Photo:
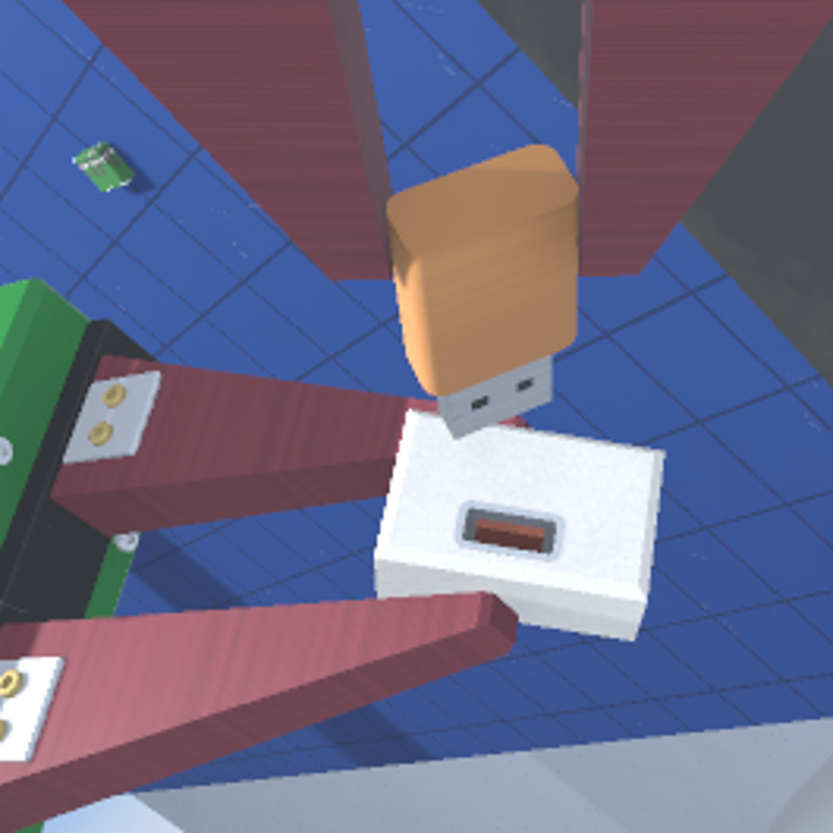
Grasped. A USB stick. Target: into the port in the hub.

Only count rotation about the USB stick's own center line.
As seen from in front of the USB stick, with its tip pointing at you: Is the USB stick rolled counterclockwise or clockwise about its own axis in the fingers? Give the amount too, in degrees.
25° clockwise
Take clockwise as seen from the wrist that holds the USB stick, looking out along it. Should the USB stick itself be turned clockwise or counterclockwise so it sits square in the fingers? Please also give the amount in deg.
25° clockwise
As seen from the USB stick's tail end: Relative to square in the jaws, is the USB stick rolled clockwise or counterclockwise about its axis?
counterclockwise
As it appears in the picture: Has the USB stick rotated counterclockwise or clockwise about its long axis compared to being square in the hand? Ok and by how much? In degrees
25° counterclockwise
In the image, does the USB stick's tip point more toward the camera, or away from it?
away
